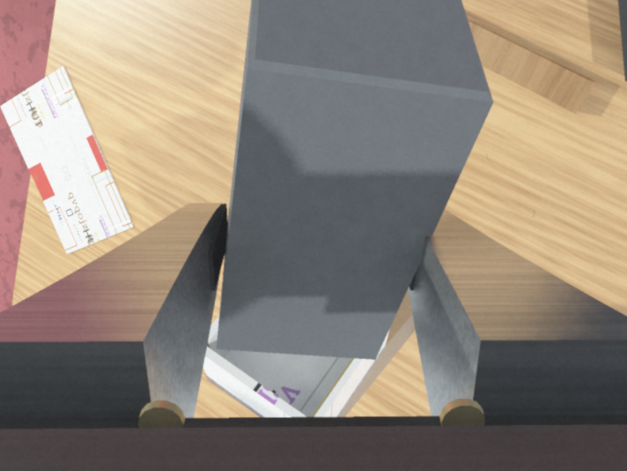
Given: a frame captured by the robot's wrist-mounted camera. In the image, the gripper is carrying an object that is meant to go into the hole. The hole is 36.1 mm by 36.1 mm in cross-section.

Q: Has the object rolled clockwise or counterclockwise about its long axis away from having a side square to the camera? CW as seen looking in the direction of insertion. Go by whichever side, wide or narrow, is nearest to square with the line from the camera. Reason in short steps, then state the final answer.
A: Across its tip, its midline runs from [225, 286] to [364, 297]
Square to the camera, that would run from [228, 274] to [364, 308]
So it's rolled about 11° counterclockwise
Answer: counterclockwise
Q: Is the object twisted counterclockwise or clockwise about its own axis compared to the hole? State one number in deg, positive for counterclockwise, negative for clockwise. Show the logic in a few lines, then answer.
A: Across its tip, its midline runs from [225, 286] to [364, 297]
Matched to the hole, that would run from [241, 255] to [355, 330]
So it's rolled about 35° counterclockwise
Answer: 35
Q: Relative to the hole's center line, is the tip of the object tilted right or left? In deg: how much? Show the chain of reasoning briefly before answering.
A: Tip at [296, 291]
50 mm back along its center line: [337, 128]
If it were straight, that would be at [288, 174]
The difference has a component of 54.4 px right
At about 5.73 px/mm, that's 54.4 / 5.73 = 9.5 mm
Its back end leans asin(9.5 / 50) = 11° that way, so its tip points left
Answer: 11° left
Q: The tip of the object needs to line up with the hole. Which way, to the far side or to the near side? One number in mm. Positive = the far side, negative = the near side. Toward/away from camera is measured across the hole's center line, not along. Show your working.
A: Tip at [296, 291], hole at [295, 330]
Gap along the axis ≈ 36.6 mm
Pushed straight in, it lands at [300, 342]
Its miss has a component of 13.0 px to the near side
Scale that way ≈ 3.35 px/mm
Offset = 13.0 / 3.35 = 3.9 mm
Answer: 3.9
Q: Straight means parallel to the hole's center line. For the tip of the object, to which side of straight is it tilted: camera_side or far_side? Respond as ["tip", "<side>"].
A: ["tip", "camera_side"]
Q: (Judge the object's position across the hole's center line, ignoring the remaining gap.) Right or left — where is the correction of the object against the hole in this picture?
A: Left
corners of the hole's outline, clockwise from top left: [281, 251], [382, 315], [310, 419], [205, 345]
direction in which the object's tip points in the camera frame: [-0.19, 0.65, 0.74]
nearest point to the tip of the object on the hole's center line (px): [290, 277]
